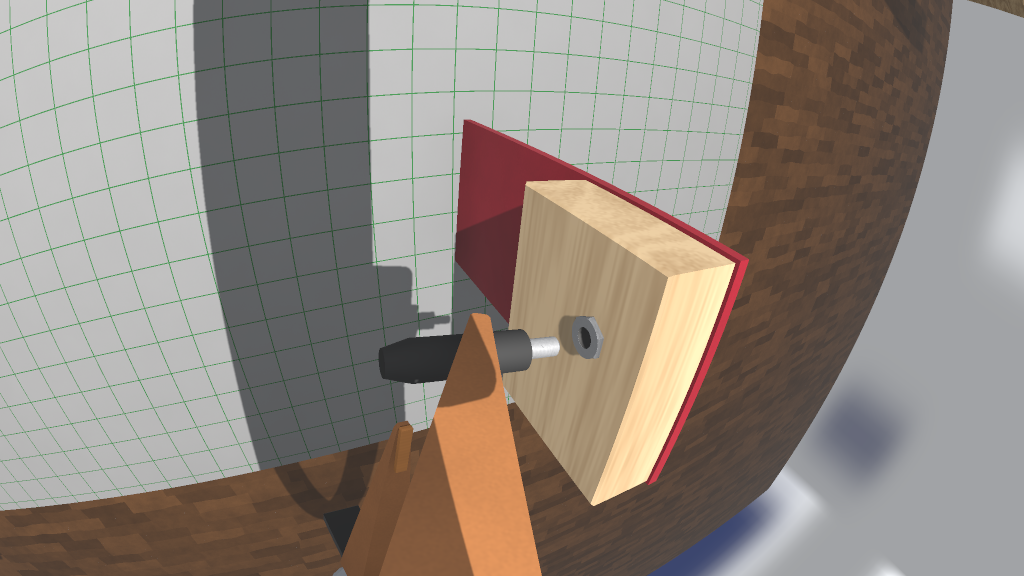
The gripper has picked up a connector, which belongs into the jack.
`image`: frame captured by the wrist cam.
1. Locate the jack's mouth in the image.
(584, 337)

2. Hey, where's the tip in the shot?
(556, 345)

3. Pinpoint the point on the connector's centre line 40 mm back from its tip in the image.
(415, 360)

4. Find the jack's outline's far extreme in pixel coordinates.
(578, 339)

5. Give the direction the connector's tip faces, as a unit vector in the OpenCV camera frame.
[0.88, -0.03, 0.47]

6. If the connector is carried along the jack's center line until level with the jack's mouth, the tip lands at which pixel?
(580, 340)

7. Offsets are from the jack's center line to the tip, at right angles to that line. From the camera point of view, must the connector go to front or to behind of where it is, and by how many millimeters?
To front, 2 mm

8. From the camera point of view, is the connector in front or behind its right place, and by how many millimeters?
Behind, 2 mm

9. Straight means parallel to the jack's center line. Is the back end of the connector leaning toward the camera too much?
Yes

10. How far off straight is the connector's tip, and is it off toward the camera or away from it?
3°, away from the camera
